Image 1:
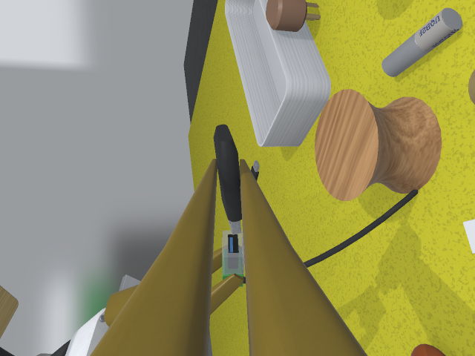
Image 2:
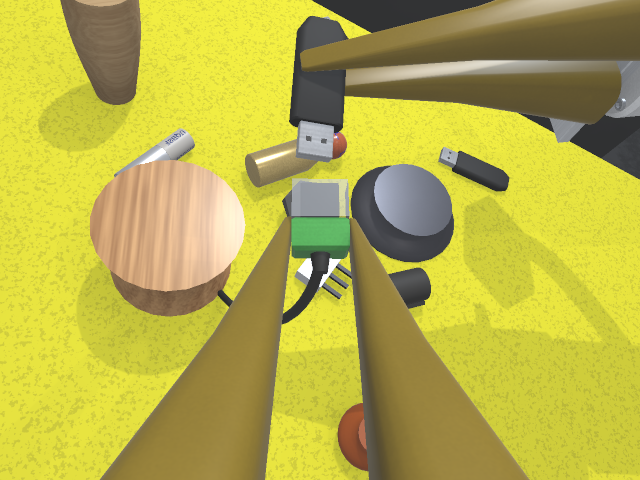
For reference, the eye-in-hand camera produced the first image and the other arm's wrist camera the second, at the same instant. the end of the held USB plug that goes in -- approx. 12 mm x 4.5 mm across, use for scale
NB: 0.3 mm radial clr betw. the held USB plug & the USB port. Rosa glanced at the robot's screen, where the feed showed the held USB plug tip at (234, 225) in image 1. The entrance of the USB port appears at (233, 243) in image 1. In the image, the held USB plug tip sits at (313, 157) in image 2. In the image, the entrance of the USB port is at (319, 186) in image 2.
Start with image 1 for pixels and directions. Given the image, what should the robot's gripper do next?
Tilt the held USB plug's tail end 5.7 degrees right and 4.3 degrees away from the camera, pivoting on its tip. Twist it 11.1 degrees clockwise, as seen from its tail end. Shift the held USB plug 2 mm toward the camera. Then guide it straight in.
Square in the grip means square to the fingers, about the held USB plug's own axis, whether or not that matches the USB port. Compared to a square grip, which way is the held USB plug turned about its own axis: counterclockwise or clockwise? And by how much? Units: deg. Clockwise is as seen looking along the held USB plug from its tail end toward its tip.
counterclockwise, 12.6 degrees
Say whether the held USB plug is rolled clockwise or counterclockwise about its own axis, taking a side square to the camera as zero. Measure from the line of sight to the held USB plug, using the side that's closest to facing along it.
counterclockwise
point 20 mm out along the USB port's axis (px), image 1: (234, 213)
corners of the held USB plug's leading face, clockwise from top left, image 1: (227, 217), (235, 215), (241, 233), (232, 235)
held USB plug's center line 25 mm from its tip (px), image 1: (230, 187)
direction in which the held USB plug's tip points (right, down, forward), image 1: [0.07, 0.76, 0.65]
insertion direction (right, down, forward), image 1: [-0.03, 0.80, 0.59]
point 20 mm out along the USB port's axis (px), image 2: (318, 134)
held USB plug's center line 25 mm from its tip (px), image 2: (318, 92)
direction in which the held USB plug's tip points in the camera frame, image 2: [-0.06, 0.97, -0.25]
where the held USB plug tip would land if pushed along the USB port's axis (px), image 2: (314, 186)
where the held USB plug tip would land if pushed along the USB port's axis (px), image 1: (233, 240)
